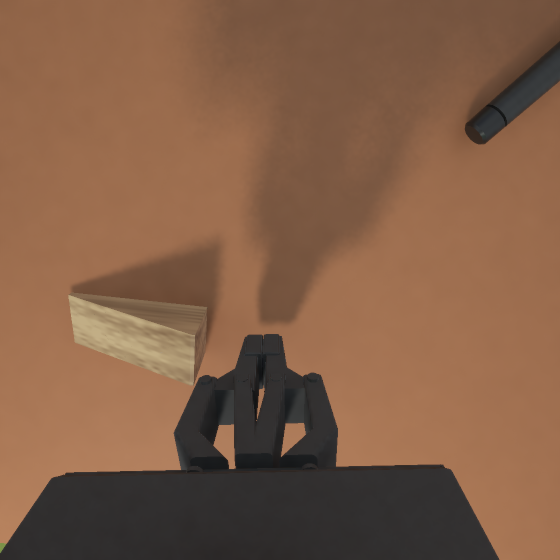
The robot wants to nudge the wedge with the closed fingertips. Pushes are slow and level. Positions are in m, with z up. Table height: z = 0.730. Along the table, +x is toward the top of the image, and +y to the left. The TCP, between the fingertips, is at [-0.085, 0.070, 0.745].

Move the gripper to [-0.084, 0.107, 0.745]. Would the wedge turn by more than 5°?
No.

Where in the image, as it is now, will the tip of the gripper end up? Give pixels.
[194, 350]

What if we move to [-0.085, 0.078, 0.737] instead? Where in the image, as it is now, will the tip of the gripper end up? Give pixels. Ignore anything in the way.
[250, 342]
